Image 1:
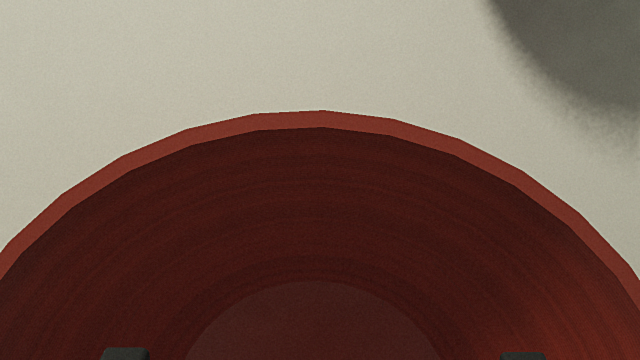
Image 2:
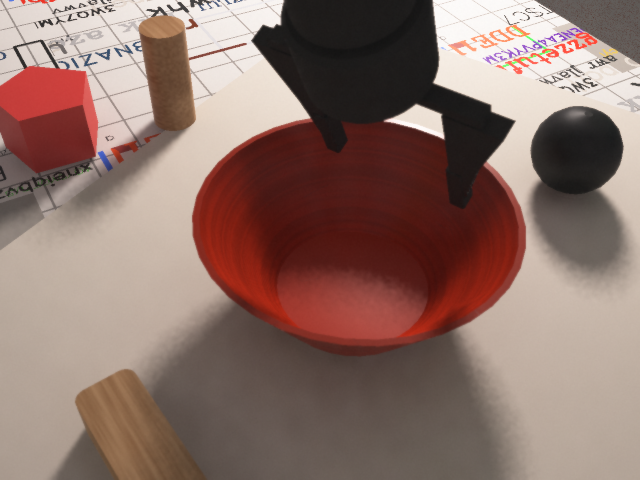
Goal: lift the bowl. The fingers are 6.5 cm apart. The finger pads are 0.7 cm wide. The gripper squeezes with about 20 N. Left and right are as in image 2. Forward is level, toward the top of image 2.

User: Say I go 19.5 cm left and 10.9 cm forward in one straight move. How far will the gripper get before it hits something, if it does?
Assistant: All the way
